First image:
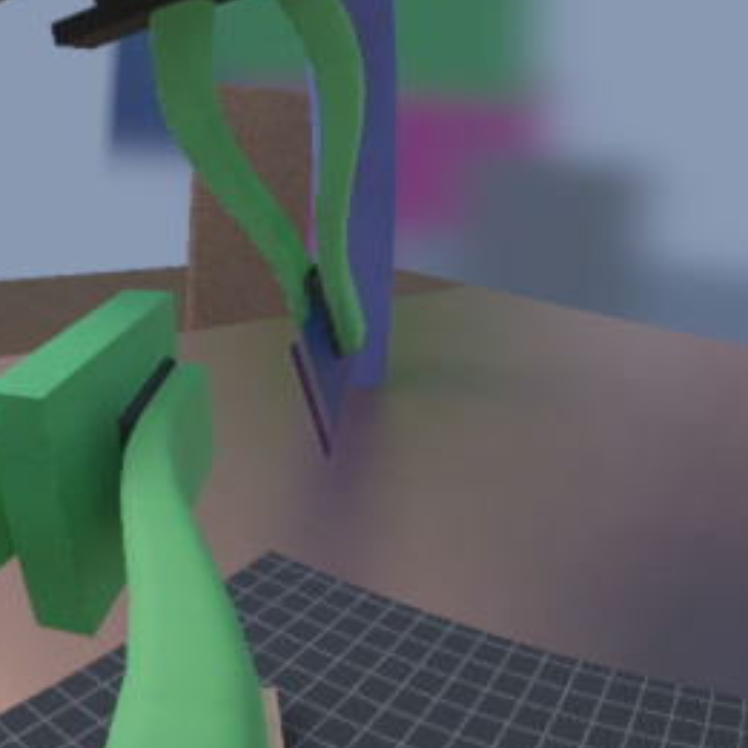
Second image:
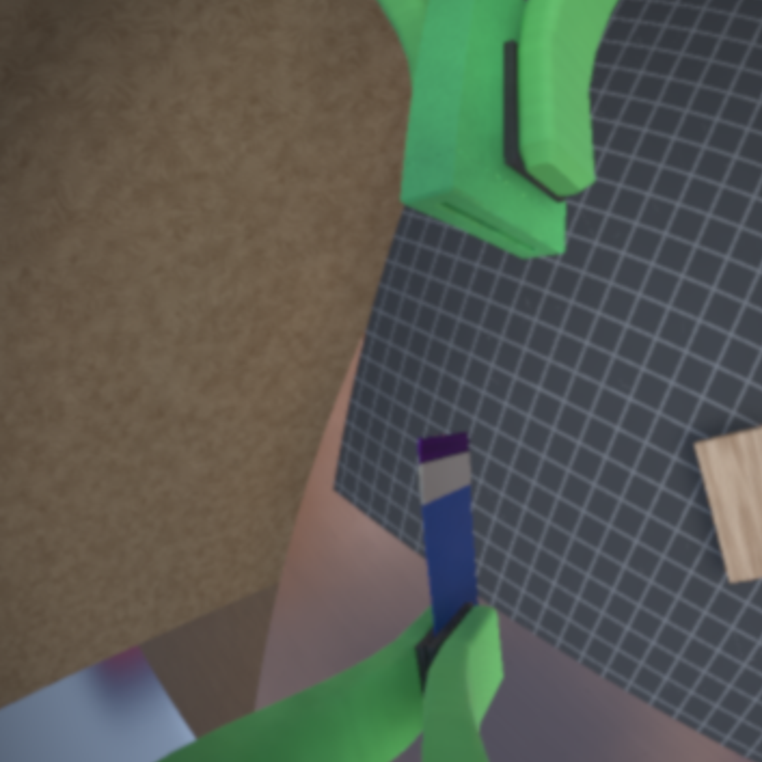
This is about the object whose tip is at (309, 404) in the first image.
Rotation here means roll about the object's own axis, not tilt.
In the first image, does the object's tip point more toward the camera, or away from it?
toward
